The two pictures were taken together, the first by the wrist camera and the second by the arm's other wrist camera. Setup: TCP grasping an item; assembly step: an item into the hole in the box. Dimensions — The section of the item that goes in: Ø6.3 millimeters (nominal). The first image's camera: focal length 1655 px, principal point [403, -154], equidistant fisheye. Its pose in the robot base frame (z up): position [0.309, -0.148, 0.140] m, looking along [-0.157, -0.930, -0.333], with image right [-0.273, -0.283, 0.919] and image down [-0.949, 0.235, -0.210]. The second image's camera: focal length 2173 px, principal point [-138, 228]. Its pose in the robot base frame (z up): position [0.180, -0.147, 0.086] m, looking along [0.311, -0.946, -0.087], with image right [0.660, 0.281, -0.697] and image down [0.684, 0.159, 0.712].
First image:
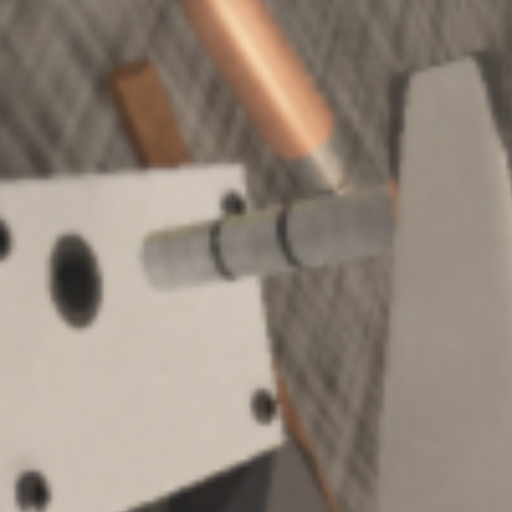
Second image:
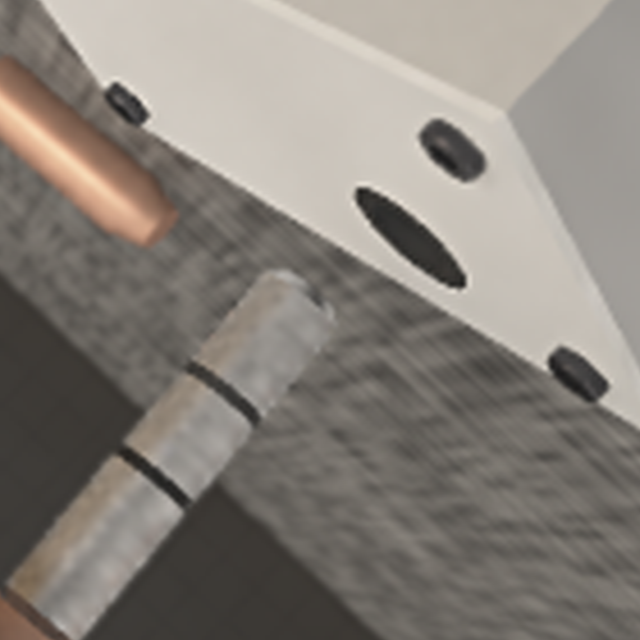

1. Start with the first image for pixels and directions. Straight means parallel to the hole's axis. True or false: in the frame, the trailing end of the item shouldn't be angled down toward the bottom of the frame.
False
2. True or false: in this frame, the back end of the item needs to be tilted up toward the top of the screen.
False
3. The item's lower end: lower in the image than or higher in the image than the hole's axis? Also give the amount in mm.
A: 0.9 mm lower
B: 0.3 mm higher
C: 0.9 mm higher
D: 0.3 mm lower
C
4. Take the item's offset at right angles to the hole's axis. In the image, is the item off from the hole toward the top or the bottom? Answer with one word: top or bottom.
top
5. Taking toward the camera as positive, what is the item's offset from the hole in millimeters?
-3.9 mm
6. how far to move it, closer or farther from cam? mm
closer, 3.9 mm
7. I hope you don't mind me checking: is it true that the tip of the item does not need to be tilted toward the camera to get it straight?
No
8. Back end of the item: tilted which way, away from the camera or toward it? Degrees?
Toward the camera, 2°
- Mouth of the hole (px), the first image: [75, 281]
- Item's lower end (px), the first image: [151, 263]
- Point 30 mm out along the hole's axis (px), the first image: [346, 249]
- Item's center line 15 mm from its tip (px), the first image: [280, 239]
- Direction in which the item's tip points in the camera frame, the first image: [-0.89, 0.27, 0.36]
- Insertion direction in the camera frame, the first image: [-0.92, 0.21, 0.33]
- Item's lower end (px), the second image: [307, 291]
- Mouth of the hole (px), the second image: [409, 237]
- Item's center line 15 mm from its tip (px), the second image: [171, 456]
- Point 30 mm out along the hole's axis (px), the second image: [108, 556]
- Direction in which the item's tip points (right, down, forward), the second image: [0.65, -0.76, 0.08]
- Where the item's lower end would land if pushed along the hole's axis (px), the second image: [374, 221]
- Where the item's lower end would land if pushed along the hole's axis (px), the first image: [95, 269]
